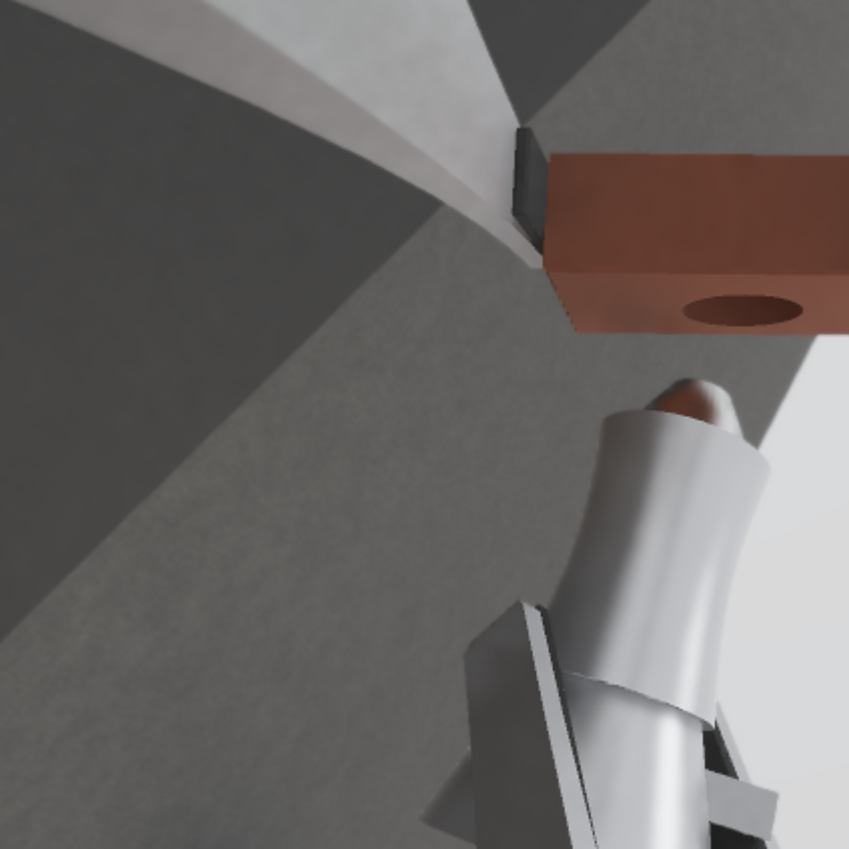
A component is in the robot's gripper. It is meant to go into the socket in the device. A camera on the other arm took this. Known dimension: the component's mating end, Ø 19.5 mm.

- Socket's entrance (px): x=742, y=311
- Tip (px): x=701, y=393
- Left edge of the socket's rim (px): x=682, y=311
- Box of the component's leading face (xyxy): [672, 378, 730, 408]
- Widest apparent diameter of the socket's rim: 121 px
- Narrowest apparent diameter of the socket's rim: 31 px
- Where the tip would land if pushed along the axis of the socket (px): x=701, y=342
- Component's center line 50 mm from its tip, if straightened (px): x=700, y=690
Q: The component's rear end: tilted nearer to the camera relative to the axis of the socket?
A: Yes
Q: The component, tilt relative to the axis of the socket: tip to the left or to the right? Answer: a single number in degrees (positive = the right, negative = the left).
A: 14.1
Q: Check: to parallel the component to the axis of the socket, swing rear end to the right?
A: Yes
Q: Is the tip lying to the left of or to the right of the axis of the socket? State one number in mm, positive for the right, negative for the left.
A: -7.2
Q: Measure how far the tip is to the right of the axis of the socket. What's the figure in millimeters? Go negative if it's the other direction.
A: -7.2
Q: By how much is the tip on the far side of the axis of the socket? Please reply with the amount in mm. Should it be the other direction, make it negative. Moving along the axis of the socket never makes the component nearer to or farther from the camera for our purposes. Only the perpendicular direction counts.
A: 22.6
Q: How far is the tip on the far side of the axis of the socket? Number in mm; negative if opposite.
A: 22.6
